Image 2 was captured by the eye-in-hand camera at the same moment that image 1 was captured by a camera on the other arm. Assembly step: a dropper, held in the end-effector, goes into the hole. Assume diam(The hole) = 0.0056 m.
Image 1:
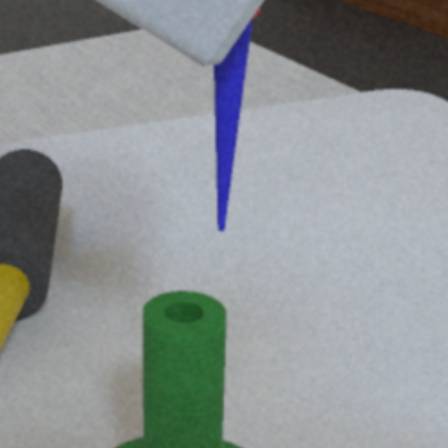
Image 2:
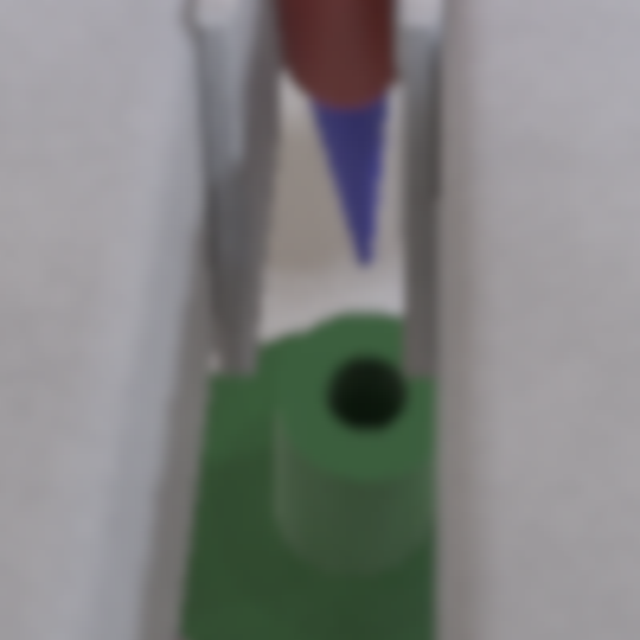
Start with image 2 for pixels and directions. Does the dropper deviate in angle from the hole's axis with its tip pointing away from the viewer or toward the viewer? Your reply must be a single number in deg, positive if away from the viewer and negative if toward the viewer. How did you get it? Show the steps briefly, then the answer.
If it were straight, the dropper would be seen about 20° from end-on
It's seen about 21° from end-on
Its rear end leans 21 - 20 = 1° away from the viewer, so its tip points toward the viewer
So: -1
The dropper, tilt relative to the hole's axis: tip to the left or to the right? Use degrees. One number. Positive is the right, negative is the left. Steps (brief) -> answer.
Tip at (365, 260)
30 mm back along its center line: (345, 53)
If it were straight, that would be at (383, 65)
The difference has a component of 39.4 px to the left
At about 19.51 px/mm, that's 39.4 / 19.51 = 2.0 mm
Its rear end leans asin(2.0 / 30) = 4° that way, so its tip points to the right
So: 4
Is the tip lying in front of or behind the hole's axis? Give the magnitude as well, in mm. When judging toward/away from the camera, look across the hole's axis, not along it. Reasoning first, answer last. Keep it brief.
Image 2: tip at (365, 260), hole at (366, 393)
Image 1: tip at (221, 230), hole at (184, 312)
Let g be the gap along the axis, d the offset away from image 2's camera, and s the offset to the right in image 2
s ≈ -1.0 mm
In image 2 it looks 8.4 mm out along the axis: 0.29 g + 0.96 d + 0.01 s = 8.4
In image 1 it looks 11.4 mm out along the axis: 0.85 g - 0.06 d - 0.53 s = 11.4
Solving: g = 13.1 mm, d = 4.8 mm
So: 4.8 mm behind
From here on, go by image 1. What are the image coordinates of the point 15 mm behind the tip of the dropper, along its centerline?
(226, 126)
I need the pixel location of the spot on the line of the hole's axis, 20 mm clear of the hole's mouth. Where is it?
(185, 186)
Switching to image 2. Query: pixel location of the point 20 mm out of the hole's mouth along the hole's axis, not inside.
(377, 298)
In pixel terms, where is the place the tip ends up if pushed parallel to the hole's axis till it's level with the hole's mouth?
(358, 325)
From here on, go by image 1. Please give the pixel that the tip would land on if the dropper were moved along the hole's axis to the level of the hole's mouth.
(218, 311)
